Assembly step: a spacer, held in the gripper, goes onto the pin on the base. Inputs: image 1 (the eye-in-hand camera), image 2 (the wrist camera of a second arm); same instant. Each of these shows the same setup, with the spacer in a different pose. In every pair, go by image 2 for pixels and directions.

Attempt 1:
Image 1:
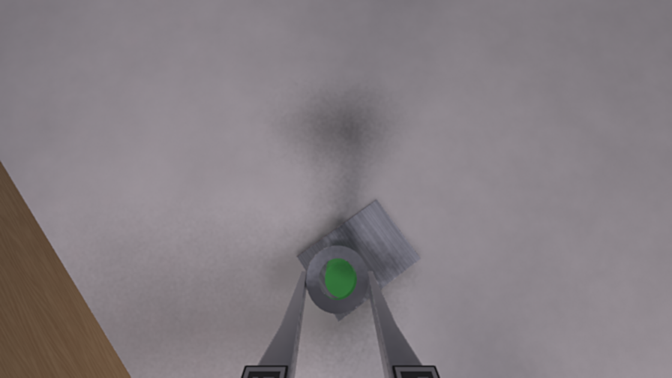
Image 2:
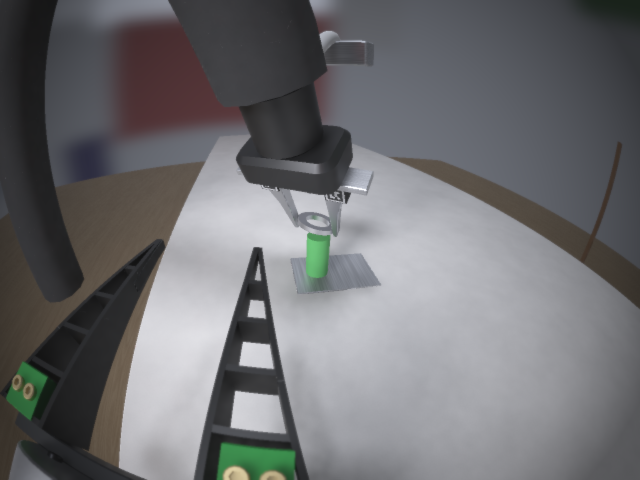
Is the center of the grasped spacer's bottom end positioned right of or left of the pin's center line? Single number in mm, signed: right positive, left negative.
-2.7
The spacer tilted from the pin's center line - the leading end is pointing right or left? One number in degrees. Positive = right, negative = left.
-11.3
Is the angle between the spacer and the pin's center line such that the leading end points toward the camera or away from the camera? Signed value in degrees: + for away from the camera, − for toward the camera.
0.5
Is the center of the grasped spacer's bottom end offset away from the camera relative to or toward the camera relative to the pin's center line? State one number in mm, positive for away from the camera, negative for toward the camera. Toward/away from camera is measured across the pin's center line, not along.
4.1

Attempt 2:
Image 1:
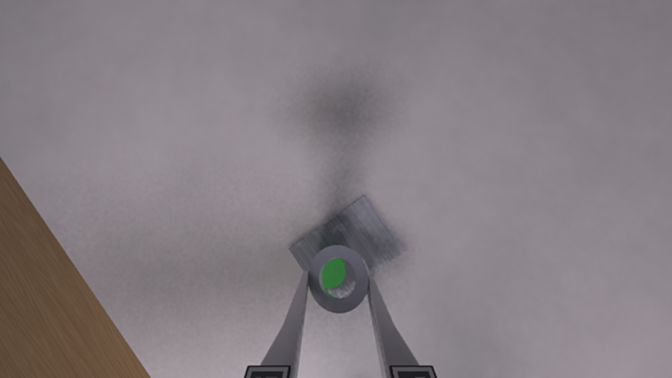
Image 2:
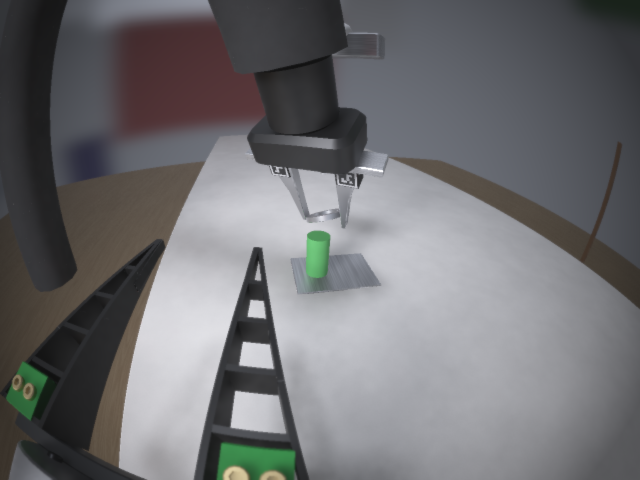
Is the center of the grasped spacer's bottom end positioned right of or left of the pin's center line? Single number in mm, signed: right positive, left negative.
6.5
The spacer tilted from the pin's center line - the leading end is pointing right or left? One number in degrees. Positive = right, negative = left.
15.3
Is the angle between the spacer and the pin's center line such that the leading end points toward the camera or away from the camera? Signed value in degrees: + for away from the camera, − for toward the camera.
-15.9
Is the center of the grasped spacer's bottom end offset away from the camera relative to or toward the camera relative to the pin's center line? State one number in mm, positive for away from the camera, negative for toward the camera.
-1.5

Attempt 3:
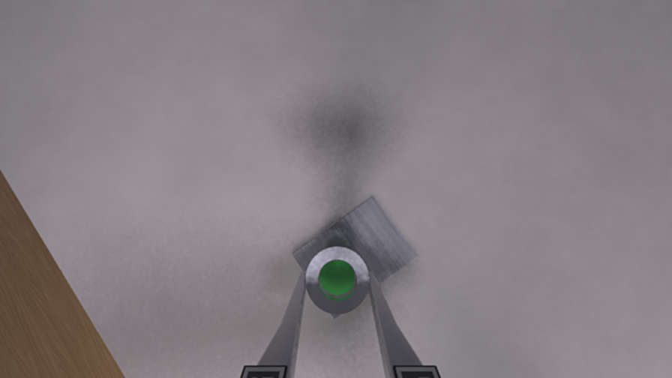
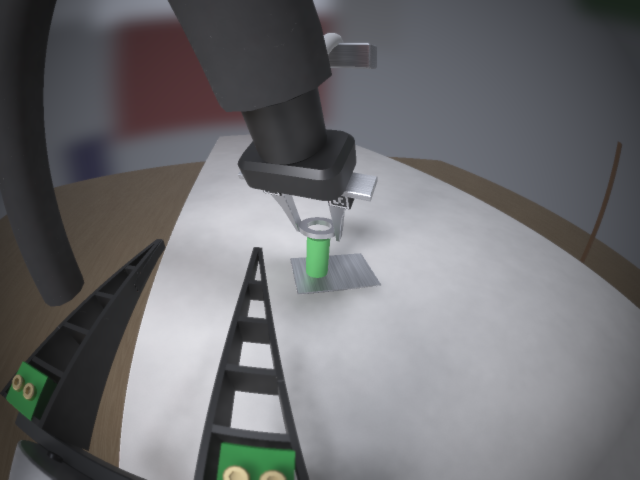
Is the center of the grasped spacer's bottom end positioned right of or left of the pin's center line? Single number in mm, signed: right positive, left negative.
0.0
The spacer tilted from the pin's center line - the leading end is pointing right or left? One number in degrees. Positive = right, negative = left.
0.0
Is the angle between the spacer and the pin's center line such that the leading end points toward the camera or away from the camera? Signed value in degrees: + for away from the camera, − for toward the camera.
0.0
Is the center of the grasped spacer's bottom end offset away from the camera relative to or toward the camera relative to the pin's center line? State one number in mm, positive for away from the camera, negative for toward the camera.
0.0

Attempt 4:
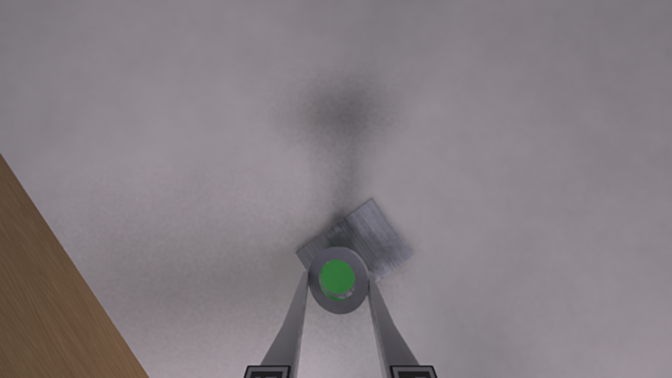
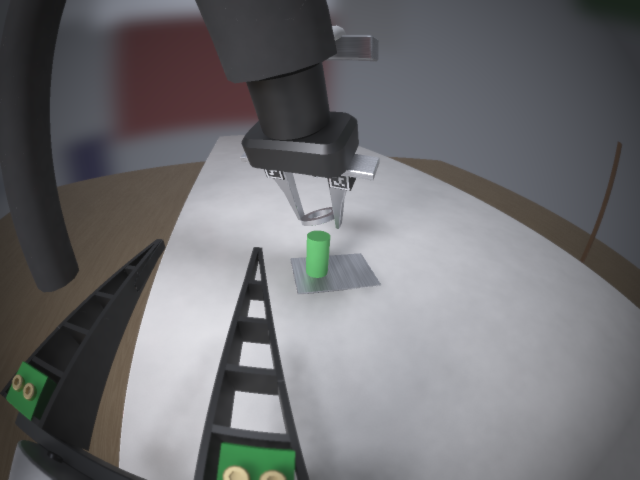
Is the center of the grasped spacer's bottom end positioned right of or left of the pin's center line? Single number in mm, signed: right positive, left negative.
1.3
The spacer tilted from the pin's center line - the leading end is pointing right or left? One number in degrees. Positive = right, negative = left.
18.9
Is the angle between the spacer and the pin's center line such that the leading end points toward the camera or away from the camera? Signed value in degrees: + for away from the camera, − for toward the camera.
-8.6
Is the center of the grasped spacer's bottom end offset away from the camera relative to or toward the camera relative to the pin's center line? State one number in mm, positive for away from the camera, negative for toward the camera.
2.5
